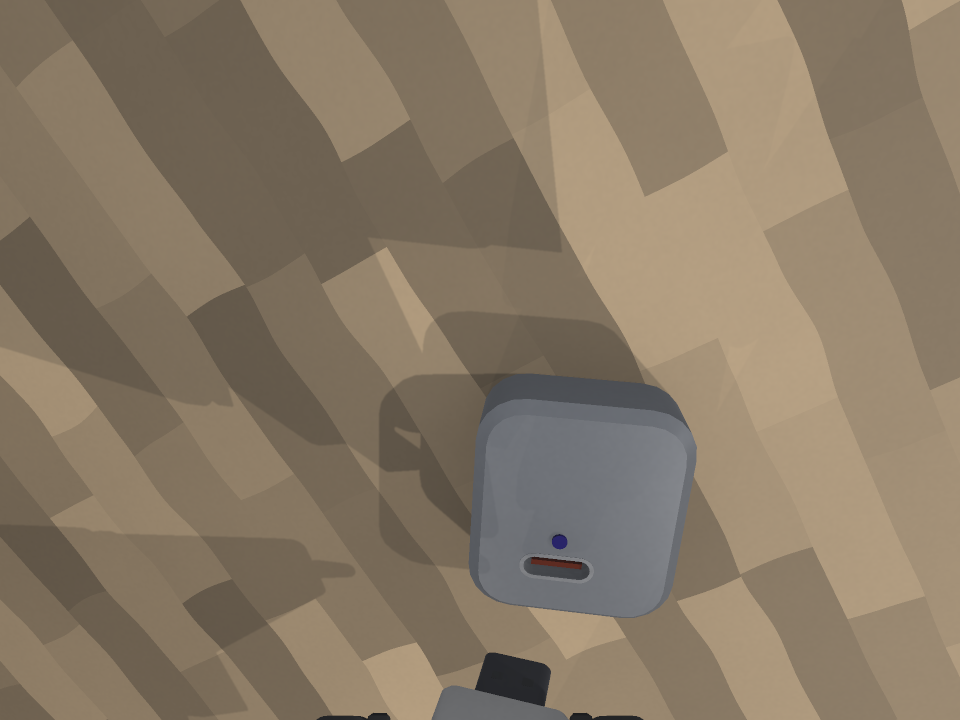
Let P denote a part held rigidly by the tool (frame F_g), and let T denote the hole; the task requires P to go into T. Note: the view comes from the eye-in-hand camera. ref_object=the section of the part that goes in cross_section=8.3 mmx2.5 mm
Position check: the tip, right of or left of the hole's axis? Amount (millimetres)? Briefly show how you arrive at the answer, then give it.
Tip at [518, 663], hole at [556, 568]
Gap along the axis ≈ 8.3 mm
Pushed straight in, it lands at [520, 615]
Its miss has a component of 34.2 px left
Scale that way ≈ 7.54 px/mm
Offset = 34.2 / 7.54 = 4.5 mm
Answer: 4.5 mm left
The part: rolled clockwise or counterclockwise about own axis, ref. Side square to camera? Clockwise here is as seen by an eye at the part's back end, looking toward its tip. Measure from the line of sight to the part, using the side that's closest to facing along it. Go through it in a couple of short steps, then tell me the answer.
Across its tip, its midline runs from [485, 656] to [550, 671]
Square to the camera, that would run from [486, 652] to [550, 674]
So it's rolled about 8° counterclockwise
Answer: Counterclockwise
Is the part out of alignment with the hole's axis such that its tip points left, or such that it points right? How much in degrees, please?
9 deg right
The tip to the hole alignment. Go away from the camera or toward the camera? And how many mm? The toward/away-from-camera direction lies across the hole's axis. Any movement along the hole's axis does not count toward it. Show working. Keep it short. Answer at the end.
Tip at [518, 663], hole at [556, 568]
Gap along the axis ≈ 8.3 mm
Pushed straight in, it lands at [520, 615]
Its miss has a component of 50.0 px away from the camera
Scale that way ≈ 6.18 px/mm
Offset = 50.0 / 6.18 = 8.1 mm
Answer: 8.1 mm toward
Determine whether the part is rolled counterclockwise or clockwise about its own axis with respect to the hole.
Counterclockwise
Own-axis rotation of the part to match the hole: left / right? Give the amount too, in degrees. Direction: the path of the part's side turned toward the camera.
2 deg right
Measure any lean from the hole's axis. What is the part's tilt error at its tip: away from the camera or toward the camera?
The tip is off by 4° toward the camera.
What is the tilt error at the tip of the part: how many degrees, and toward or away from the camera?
4° toward the camera
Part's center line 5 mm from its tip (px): [509, 698]
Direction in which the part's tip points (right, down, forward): [0.26, -0.38, 0.89]
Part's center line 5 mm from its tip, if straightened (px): [515, 697]
